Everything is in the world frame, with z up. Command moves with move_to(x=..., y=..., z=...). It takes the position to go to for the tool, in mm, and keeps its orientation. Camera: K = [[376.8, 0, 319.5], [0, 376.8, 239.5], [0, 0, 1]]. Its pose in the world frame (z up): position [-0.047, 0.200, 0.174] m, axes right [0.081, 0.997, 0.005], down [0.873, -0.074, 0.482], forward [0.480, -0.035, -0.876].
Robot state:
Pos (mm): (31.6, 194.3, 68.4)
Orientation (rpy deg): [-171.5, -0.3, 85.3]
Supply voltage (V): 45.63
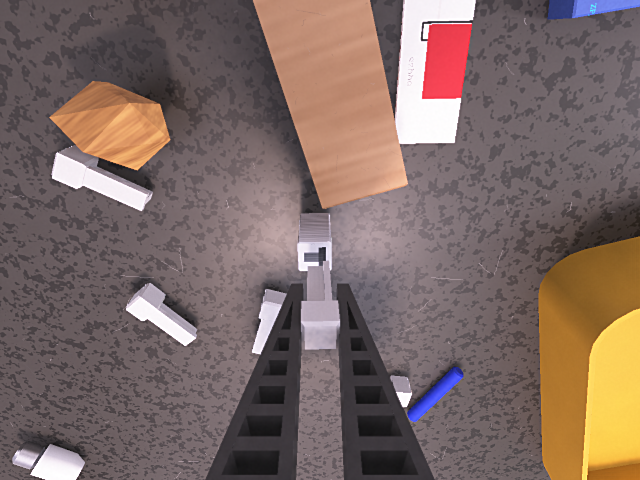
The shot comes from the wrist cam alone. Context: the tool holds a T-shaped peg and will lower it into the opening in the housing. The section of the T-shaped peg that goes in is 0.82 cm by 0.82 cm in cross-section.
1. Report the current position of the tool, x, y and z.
(31.6, 194.3, 68.4)
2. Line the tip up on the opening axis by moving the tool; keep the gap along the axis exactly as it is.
move_to(x=29.7, y=193.1, z=68.4)
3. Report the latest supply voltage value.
45.63 V
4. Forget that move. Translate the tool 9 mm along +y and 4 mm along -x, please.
move_to(x=27.6, y=203.3, z=68.4)
